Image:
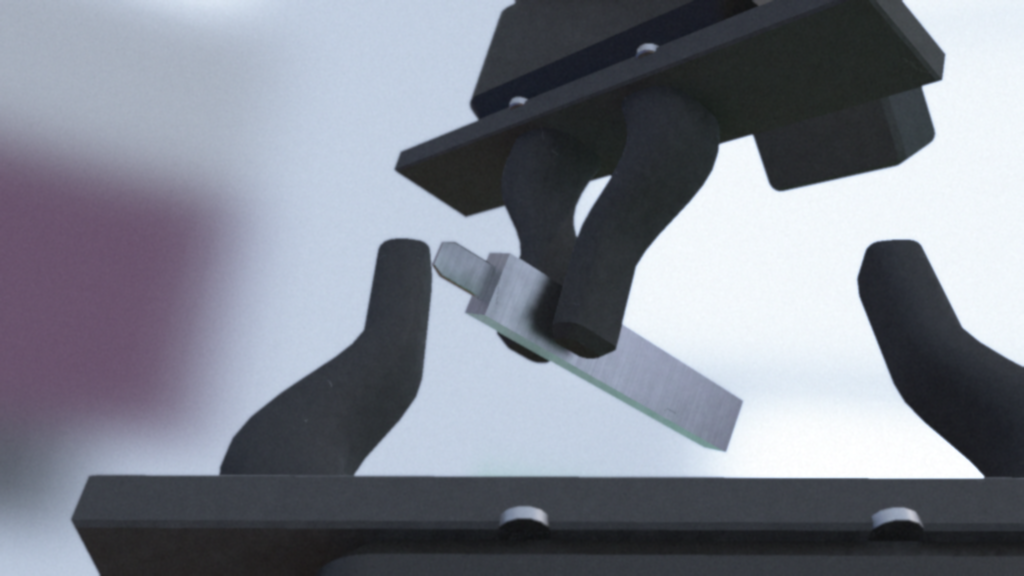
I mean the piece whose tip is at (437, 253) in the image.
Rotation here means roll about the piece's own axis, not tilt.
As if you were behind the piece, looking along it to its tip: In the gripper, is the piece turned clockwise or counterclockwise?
counterclockwise

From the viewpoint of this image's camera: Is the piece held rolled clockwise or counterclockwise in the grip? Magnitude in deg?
10 deg clockwise

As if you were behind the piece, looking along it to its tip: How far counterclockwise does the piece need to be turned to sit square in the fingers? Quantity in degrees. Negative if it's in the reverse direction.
-10

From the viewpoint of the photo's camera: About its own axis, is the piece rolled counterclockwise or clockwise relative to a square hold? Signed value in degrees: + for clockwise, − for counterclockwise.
+10
